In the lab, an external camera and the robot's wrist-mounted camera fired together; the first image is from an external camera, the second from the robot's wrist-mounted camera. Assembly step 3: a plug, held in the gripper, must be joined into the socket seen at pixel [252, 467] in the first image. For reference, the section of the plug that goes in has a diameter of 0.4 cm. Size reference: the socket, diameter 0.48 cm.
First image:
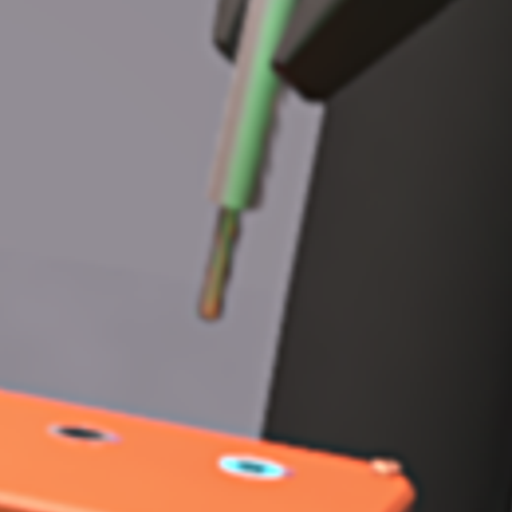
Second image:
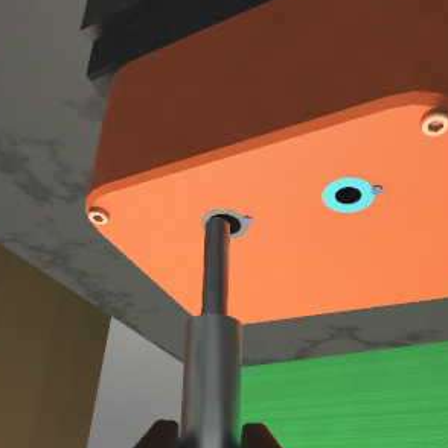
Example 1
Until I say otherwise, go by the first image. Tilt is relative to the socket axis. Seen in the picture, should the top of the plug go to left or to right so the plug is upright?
left
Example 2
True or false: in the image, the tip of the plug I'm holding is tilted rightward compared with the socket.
False
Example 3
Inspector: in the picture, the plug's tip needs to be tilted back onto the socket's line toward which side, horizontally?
Right
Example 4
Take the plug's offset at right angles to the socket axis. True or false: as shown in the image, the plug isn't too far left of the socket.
False
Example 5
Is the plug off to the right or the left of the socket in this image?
The left
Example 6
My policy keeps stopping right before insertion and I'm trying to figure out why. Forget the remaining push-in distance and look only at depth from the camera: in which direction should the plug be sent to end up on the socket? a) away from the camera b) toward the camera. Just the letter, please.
b
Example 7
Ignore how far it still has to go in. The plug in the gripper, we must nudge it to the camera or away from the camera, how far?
To the camera, 22.5 mm.
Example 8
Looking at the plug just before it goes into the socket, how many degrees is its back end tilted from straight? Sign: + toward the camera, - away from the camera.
+3.5°
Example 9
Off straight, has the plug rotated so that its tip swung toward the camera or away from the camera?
Away from the camera
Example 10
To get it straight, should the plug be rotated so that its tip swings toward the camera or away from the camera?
Toward the camera
